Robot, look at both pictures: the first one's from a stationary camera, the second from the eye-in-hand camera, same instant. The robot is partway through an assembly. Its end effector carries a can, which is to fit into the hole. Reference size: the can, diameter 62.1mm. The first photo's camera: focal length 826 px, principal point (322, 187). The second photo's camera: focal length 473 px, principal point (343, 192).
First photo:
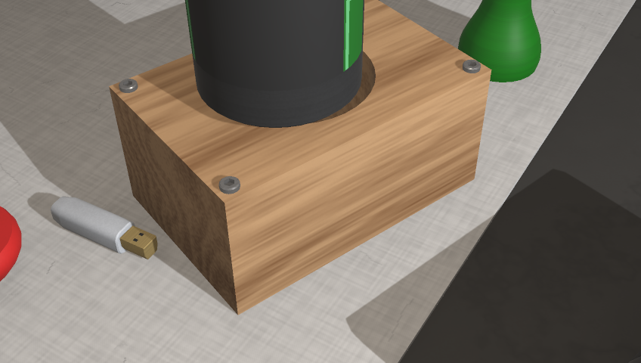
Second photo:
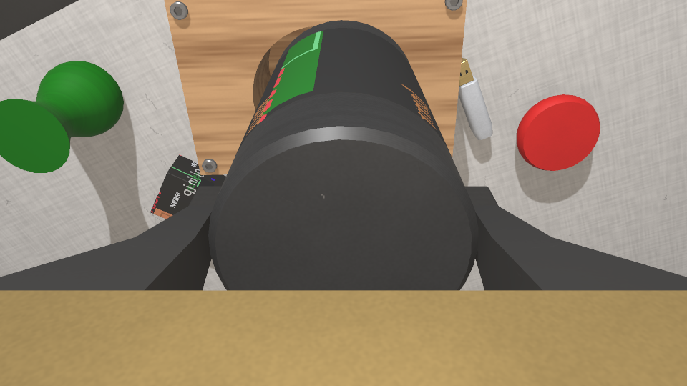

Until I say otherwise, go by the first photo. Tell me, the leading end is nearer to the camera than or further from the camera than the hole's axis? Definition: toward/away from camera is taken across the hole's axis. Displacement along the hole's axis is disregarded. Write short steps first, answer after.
The first photo: leading end at (279, 80), hole at (293, 74)
The second photo: leading end at (343, 93), hole at (323, 99)
Let g be the gap along the axis, d the offset away from the first photo's camera, and s the offset to the right in the first photo
s ≈ -5.6 mm
In the first photo it looks -2.0 mm out along the axis: 0.82 g + 0.57 d + 0.01 s = -2.0
In the second photo it looks -3.5 mm out along the axis: 0.33 g + 0.85 d - 0.4 s = -3.5
Solving: g = 3.2 mm, d = -8.0 mm
So: nearer

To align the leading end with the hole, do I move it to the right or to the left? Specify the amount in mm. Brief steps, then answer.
Leading end at (279, 80), hole at (293, 74)
Gap along the axis ≈ 3.0 mm
Pushed straight in, it lands at (279, 86)
Its miss has a component of 14.5 px to the left
Scale that way ≈ 2.61 px/mm
Offset = 14.5 / 2.61 = 5.6 mm
So: right, 5.6 mm
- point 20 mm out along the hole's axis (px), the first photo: (292, 29)
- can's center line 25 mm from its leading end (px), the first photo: (276, 22)
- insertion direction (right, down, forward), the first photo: [0.01, 0.74, 0.67]
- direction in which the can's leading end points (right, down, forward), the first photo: [0.01, 0.74, 0.67]
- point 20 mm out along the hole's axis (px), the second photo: (321, 115)
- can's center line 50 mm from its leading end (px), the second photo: (343, 139)
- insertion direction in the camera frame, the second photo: [0.00, -0.50, 0.86]
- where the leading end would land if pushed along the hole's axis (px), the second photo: (343, 91)
